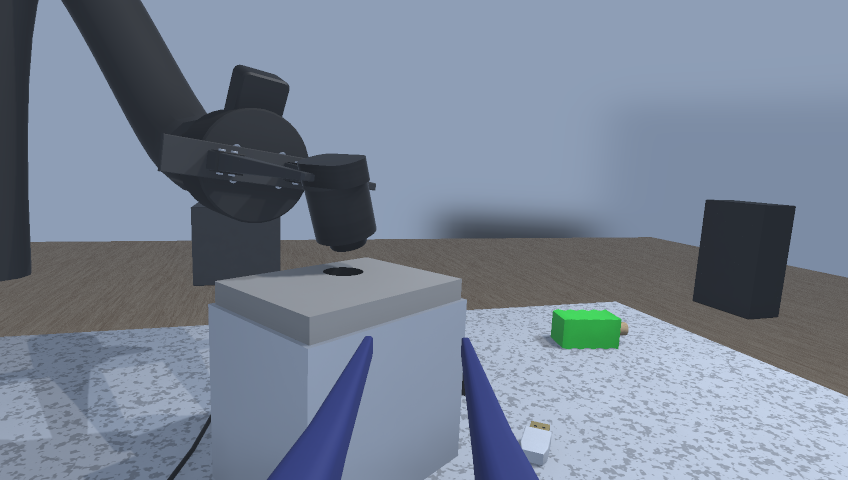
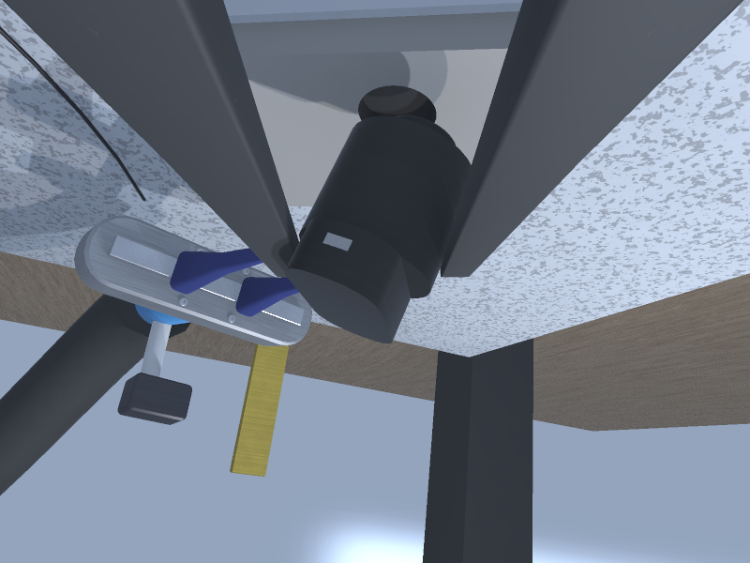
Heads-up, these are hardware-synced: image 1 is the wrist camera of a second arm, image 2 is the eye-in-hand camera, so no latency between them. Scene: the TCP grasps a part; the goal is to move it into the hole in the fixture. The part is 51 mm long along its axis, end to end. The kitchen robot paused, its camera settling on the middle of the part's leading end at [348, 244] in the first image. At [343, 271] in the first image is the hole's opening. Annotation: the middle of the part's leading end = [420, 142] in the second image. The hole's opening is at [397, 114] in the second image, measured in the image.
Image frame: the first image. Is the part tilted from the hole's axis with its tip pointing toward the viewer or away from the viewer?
away
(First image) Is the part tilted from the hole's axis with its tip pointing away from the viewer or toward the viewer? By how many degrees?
11.4° away
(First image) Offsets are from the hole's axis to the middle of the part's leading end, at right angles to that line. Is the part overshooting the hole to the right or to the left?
right
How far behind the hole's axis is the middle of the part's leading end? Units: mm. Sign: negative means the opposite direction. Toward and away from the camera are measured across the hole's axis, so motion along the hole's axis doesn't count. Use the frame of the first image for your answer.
9.5
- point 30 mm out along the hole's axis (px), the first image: [344, 218]
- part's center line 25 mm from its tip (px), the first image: [340, 203]
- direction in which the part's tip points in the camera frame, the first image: [0.14, 0.92, 0.37]
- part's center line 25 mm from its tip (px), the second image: [384, 220]
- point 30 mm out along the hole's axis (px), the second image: [385, 204]
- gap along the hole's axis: 13.8 mm
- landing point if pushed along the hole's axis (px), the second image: [424, 100]
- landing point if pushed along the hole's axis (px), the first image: [348, 267]
